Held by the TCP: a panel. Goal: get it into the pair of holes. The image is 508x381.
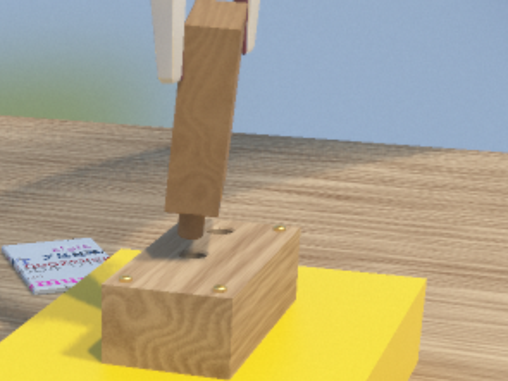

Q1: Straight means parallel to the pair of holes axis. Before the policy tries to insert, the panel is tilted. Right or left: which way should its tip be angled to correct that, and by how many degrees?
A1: Right, 5 degrees
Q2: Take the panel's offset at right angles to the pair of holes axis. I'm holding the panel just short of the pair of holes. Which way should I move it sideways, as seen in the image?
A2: Right.
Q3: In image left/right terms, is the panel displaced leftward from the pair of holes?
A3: Yes
